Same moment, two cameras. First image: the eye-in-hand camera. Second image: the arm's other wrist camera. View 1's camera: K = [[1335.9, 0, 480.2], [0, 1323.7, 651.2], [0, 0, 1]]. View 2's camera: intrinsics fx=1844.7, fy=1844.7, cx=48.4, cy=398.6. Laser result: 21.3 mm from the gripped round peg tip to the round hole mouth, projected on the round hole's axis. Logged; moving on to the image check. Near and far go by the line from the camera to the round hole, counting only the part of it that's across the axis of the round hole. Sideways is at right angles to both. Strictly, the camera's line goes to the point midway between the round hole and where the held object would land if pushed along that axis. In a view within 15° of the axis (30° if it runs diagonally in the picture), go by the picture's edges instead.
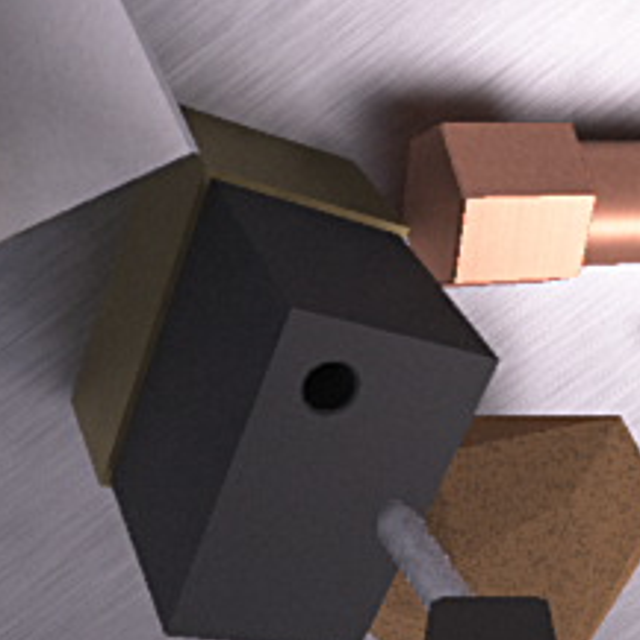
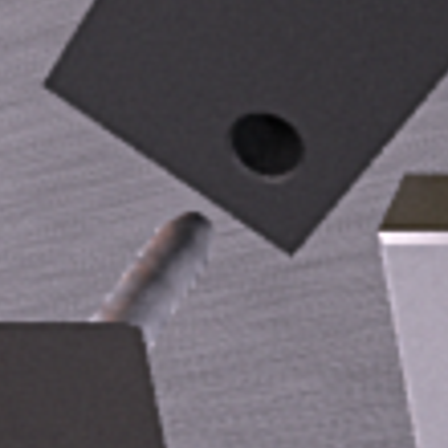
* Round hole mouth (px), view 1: (330, 388)
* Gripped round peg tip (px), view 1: (388, 510)
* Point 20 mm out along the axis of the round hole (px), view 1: (381, 472)
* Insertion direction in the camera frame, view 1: [-0.38, -0.64, 0.67]
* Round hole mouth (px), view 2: (265, 147)
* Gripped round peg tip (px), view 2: (195, 227)
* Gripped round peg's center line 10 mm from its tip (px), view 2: (152, 288)
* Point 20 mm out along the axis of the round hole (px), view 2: (199, 263)
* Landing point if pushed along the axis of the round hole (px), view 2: (267, 105)
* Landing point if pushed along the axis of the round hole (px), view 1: (334, 420)

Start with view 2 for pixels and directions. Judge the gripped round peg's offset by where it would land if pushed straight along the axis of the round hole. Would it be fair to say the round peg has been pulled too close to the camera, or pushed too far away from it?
pulled

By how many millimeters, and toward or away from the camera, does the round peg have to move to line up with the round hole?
5 mm away from the camera.

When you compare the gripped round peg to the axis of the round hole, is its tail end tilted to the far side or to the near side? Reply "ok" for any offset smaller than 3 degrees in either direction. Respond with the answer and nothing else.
ok

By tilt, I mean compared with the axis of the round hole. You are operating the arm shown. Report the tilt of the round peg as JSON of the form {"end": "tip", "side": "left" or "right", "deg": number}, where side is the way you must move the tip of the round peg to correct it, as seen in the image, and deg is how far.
{"end": "tip", "side": "left", "deg": 3.2}

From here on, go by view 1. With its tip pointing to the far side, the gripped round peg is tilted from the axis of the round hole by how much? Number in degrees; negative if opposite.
-2.6
